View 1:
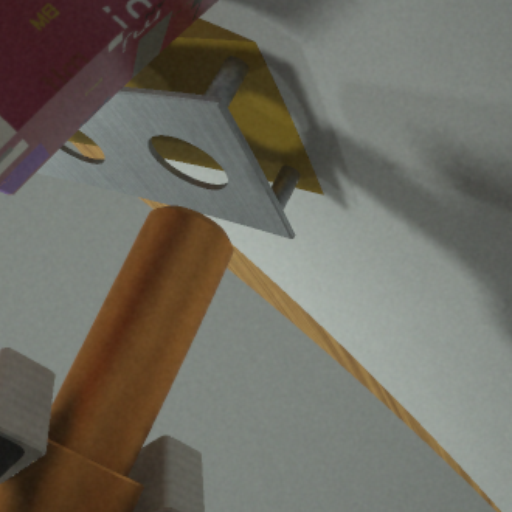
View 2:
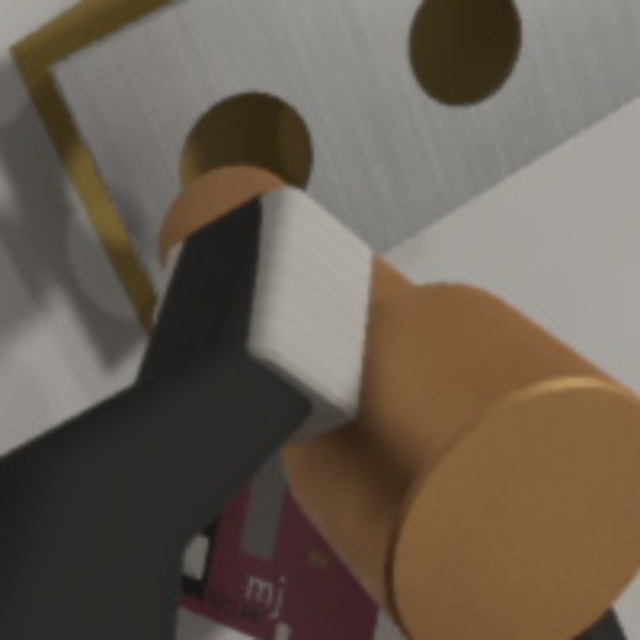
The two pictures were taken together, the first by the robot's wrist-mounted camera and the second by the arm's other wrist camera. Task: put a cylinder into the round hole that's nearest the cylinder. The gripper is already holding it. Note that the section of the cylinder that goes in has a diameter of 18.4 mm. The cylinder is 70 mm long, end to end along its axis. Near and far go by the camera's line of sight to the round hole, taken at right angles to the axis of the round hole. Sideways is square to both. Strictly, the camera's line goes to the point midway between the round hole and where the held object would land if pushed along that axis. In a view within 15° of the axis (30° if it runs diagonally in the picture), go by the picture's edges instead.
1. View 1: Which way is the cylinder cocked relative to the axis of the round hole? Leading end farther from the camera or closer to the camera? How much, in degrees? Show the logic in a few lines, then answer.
If it were straight, the cylinder would be seen about 71° from end-on
It's seen about 68° from end-on
Its rear end leans 71 - 68 = 3° closer to the camera, so its leading end points farther from the camera
So: farther, 3°
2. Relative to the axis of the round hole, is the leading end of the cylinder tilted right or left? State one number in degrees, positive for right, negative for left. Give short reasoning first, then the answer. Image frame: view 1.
Leading end at [194, 226]
50 mm back along its center line: [81, 458]
If it were straight, that would be at [67, 449]
The difference has a component of 14.9 px right
At about 5.36 px/mm, that's 14.9 / 5.36 = 2.8 mm
Its rear end leans asin(2.8 / 50) = 3° that way, so its leading end points left
So: -3
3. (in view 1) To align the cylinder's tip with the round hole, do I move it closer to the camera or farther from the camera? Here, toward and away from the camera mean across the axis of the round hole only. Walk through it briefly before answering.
View 1: leading end at [194, 226], round hole at [187, 163]
View 2: leading end at [226, 235], round hole at [247, 164]
Let g be the gap along the axis, d the offset away from view 1's camera, and s the offset to the right in view 1
s ≈ 7.6 mm
In view 1 it looks 10.2 mm out along the axis: 0.92 g + 0.4 d - 0.01 s = 10.2
In view 2 it looks 8.6 mm across the axis (down is positive): -0.96 d + 0.29 s = 8.6
Solving: g = 14.1 mm, d = -6.7 mm
So: farther
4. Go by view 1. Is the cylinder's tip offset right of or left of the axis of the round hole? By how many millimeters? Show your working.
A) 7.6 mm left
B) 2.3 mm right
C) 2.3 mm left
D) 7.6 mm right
Leading end at [194, 226], round hole at [187, 163]
Gap along the axis ≈ 14.2 mm
Pushed straight in, it lands at [225, 170]
Its miss has a component of 36.6 px right
Scale that way ≈ 4.8 px/mm
Offset = 36.6 / 4.8 = 7.6 mm
So: D
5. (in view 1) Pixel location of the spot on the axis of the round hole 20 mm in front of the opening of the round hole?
[143, 240]
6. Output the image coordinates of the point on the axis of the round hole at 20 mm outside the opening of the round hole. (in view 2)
[317, 202]
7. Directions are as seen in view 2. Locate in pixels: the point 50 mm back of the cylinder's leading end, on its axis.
[418, 419]
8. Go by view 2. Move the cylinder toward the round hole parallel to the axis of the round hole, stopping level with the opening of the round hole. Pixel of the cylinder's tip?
[183, 205]
